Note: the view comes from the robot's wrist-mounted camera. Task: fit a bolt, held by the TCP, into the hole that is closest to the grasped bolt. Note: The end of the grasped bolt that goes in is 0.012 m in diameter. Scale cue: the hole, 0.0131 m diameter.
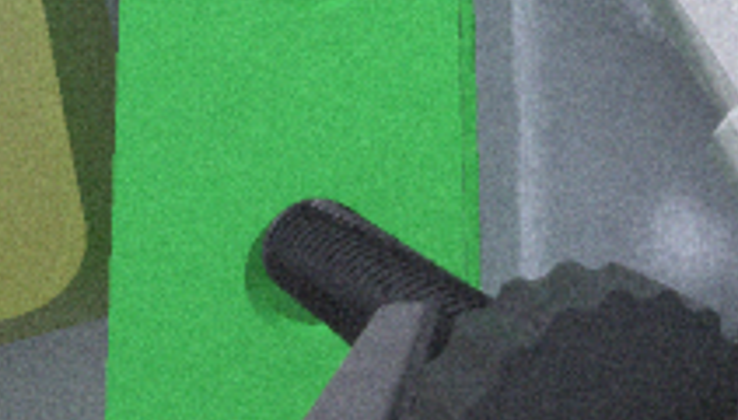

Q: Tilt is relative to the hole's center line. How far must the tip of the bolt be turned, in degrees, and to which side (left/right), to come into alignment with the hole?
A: 28.2 degrees, right

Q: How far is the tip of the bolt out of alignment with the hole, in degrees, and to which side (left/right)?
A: 28.2 degrees, left

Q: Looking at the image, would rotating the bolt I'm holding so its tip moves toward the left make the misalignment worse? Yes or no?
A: Yes

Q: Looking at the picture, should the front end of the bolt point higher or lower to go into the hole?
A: lower

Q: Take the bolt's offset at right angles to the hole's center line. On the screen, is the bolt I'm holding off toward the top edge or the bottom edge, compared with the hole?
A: top

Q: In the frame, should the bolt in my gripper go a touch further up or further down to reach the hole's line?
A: down

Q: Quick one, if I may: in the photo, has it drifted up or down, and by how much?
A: Up, 3.0 mm
